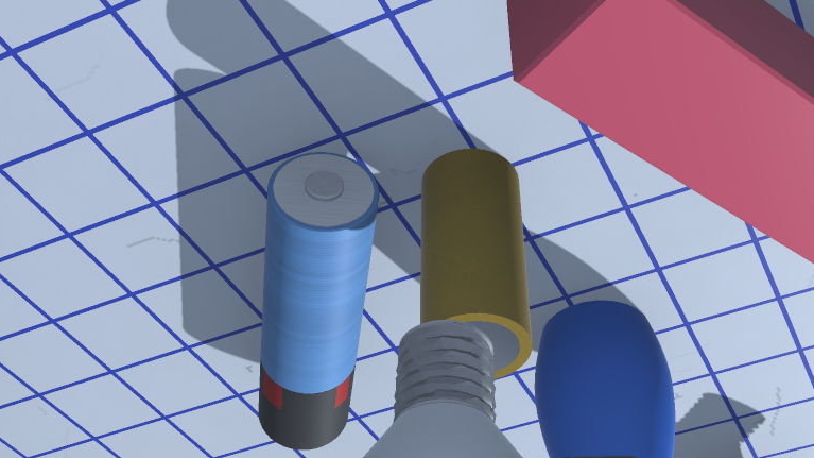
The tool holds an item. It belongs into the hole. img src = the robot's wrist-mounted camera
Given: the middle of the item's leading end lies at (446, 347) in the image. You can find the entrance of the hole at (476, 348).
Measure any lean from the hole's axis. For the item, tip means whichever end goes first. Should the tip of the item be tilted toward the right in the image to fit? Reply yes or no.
no

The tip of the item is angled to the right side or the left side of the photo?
It is angled to the right side.

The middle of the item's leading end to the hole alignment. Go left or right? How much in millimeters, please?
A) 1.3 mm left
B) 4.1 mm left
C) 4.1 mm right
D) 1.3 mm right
C

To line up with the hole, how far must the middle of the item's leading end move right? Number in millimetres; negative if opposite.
4.1

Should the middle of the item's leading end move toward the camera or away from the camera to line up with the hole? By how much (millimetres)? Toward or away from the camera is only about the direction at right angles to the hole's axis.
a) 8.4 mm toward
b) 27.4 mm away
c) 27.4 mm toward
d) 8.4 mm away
b
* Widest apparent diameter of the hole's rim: 88 px
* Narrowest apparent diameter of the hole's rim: 53 px
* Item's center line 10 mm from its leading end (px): (444, 417)
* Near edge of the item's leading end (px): (444, 317)
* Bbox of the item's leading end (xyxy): [399, 317, 493, 375]
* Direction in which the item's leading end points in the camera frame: [0.01, -0.69, 0.73]

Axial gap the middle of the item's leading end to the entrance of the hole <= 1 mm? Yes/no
No
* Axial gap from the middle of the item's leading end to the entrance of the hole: 20.0 mm
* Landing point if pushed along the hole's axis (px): (444, 226)
